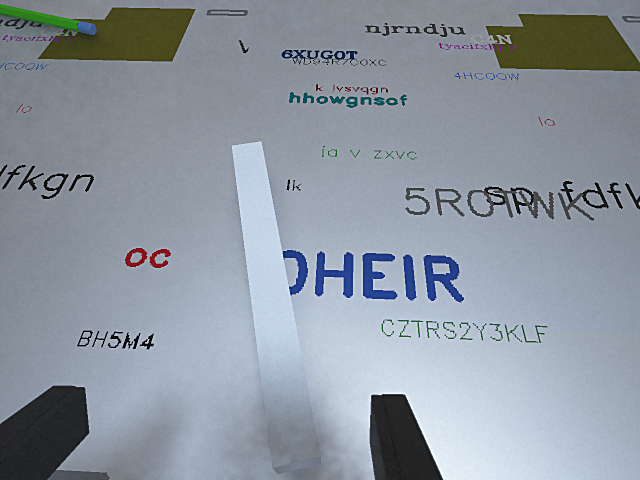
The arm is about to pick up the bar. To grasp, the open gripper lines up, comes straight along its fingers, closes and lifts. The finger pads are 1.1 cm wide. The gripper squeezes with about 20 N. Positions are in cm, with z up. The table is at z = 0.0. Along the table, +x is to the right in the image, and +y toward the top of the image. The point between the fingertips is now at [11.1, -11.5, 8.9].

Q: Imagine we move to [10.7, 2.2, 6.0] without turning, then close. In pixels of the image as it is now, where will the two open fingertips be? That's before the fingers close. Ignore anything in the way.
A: [202, 117] and [334, 118]

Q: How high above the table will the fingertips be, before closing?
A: 6.0 cm

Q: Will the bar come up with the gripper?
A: No
